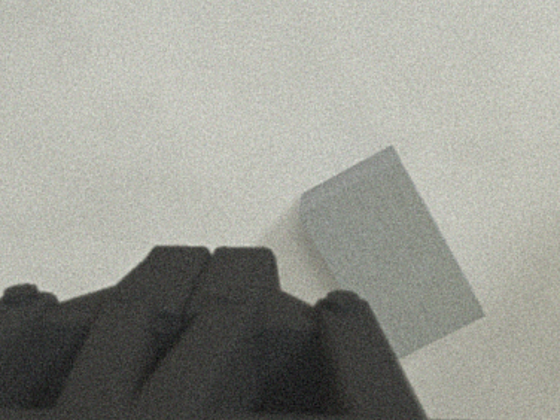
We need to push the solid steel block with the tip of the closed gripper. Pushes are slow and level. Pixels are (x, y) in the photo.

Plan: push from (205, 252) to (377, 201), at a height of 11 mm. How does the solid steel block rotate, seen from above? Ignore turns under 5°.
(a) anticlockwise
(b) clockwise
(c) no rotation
b
